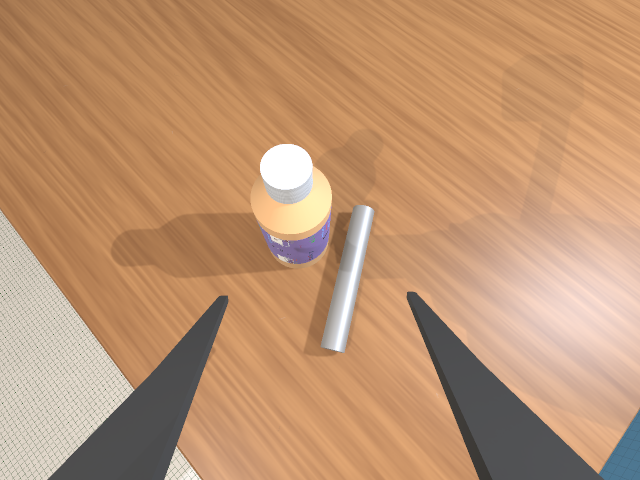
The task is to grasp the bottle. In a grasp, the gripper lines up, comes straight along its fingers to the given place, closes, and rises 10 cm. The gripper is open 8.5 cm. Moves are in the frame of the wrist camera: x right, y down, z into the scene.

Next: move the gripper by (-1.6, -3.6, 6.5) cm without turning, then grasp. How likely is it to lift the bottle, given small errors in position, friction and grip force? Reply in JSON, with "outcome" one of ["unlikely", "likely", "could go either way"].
{"outcome": "could go either way"}

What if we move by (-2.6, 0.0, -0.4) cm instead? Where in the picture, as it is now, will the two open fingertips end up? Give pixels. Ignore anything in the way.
(169, 299) and (352, 295)

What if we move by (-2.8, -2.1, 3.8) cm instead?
(198, 252) and (343, 249)

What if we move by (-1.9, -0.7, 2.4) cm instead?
(205, 277) and (361, 274)

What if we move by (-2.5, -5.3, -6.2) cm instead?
(85, 152) and (375, 148)
